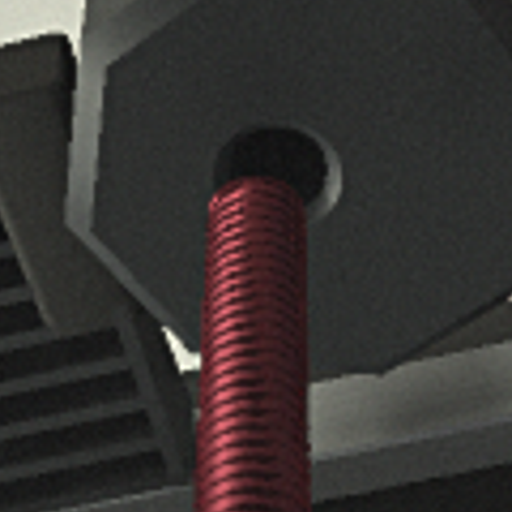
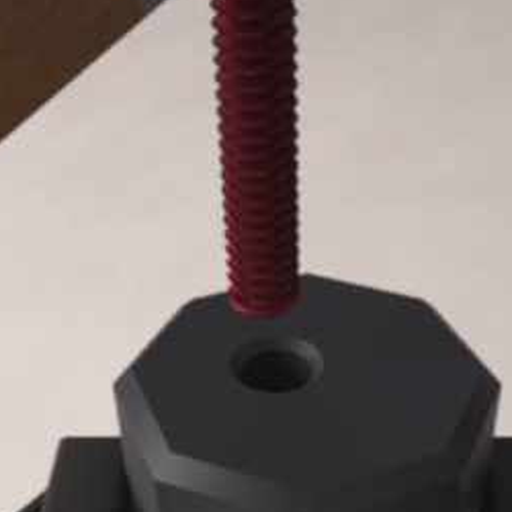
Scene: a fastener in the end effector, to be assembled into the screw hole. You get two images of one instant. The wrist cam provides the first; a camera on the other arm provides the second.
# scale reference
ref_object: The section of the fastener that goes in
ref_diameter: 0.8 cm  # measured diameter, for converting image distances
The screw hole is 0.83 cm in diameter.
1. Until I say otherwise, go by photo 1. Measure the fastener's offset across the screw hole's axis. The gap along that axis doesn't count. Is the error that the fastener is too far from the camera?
No
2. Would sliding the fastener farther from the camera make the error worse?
No
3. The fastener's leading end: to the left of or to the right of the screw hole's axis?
left
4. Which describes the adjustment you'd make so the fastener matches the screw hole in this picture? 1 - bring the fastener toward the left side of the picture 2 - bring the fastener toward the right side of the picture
2
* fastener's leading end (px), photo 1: (257, 215)
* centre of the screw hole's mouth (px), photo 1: (277, 178)
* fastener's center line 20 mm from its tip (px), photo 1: (254, 370)
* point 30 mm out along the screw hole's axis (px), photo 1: (276, 403)
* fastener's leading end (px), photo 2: (264, 298)
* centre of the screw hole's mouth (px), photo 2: (276, 363)
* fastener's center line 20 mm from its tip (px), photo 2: (258, 125)
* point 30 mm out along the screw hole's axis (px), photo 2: (270, 108)
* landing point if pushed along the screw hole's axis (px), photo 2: (266, 354)
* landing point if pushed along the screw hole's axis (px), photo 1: (257, 164)
